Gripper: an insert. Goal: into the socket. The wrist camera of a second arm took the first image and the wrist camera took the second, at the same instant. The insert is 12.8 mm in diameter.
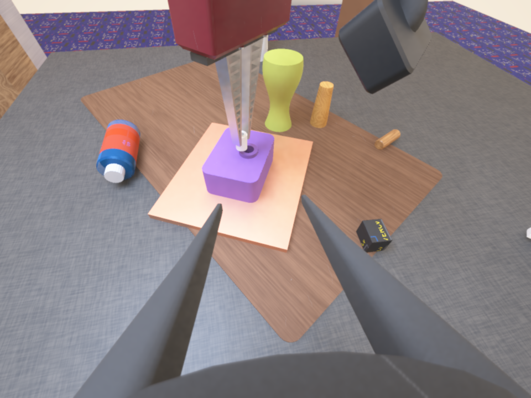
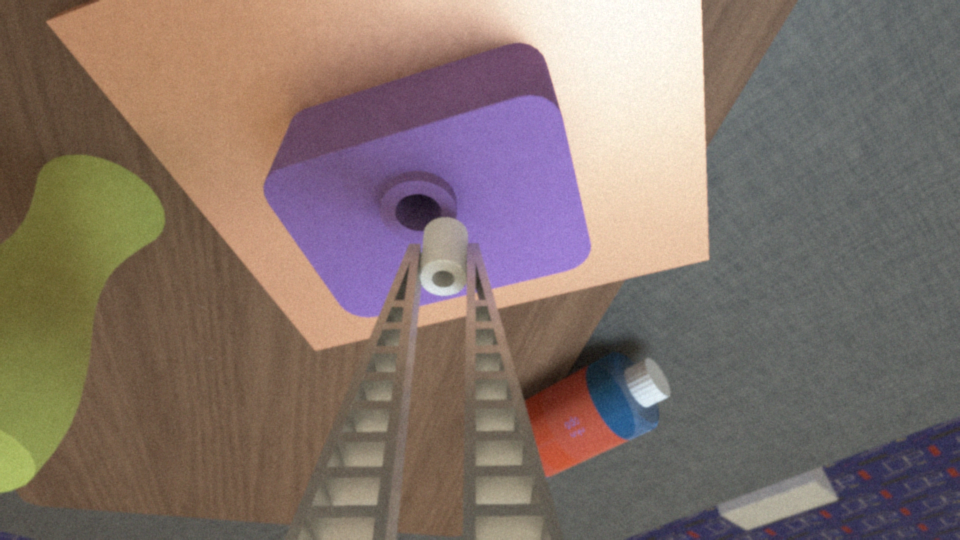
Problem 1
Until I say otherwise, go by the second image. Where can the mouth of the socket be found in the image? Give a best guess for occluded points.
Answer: [418, 212]
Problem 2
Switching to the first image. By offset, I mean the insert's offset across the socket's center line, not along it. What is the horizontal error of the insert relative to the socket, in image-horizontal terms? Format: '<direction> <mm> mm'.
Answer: left 7.7 mm
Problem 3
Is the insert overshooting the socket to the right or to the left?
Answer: left
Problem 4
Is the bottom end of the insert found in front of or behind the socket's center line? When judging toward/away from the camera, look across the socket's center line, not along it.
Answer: In front
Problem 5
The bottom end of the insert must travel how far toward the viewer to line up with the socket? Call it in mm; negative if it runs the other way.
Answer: -4.2
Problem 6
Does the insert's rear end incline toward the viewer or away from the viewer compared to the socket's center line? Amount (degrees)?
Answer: 0 degrees
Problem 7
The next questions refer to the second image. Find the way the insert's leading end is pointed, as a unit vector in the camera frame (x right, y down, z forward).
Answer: [-0.01, -0.67, 0.75]
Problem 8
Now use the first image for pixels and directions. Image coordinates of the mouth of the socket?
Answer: [248, 149]
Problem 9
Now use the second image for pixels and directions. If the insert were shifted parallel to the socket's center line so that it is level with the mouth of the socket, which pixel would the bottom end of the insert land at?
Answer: [446, 222]
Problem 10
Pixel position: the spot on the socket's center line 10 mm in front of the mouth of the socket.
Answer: [416, 234]
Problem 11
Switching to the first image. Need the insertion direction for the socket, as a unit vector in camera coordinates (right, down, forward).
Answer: [-0.03, 0.62, 0.78]
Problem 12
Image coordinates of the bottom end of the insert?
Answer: [241, 147]
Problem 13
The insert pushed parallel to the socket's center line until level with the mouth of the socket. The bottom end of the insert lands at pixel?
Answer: [241, 151]
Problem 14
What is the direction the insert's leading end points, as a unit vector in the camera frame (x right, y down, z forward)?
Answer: [-0.06, 0.63, 0.77]
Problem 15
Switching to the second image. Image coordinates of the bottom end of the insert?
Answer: [445, 235]
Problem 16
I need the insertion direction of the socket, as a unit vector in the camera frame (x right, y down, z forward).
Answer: [-0.03, -0.68, 0.73]
